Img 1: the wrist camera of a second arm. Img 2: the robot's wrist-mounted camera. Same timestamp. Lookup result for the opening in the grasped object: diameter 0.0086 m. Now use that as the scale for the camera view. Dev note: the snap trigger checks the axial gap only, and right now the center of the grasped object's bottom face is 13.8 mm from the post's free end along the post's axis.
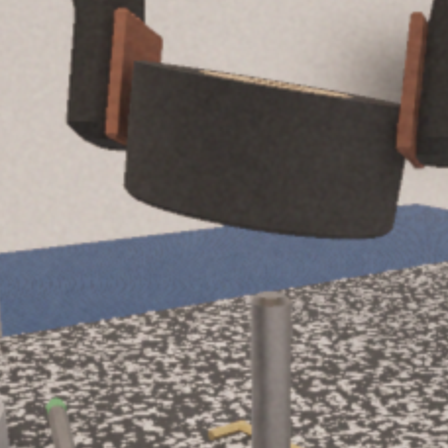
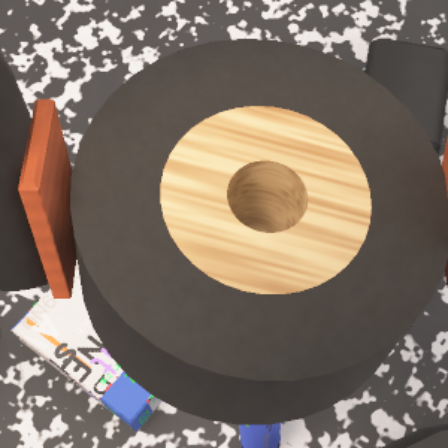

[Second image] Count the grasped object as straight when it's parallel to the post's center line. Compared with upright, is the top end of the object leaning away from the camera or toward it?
away
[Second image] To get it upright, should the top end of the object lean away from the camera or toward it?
toward
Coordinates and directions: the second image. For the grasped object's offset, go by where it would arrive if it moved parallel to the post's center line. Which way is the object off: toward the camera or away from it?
Toward the camera, 4 mm.
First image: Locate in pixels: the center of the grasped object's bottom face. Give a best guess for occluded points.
[259, 210]
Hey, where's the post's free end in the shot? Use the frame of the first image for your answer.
[270, 294]
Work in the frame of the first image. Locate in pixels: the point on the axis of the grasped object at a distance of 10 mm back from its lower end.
[269, 141]
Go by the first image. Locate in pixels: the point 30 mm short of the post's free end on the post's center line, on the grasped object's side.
[269, 95]
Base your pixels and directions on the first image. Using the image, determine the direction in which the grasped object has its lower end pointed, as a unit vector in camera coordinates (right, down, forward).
[-0.16, 0.92, 0.35]
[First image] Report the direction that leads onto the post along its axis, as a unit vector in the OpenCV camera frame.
[-0.02, 0.92, 0.38]
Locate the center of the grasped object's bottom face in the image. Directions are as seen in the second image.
[249, 265]
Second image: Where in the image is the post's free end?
[253, 274]
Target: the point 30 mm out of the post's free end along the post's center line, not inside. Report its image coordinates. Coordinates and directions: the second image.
[249, 181]
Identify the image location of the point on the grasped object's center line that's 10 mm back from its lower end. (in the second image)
[258, 229]
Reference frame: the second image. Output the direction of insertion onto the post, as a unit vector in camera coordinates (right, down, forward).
[-0.05, 0.34, 0.94]
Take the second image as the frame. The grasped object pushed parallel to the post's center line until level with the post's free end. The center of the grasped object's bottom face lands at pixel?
[250, 299]
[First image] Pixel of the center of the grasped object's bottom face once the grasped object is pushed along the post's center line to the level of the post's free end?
[260, 299]
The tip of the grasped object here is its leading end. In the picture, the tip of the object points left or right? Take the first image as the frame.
left
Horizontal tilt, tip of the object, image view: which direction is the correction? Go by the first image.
Right
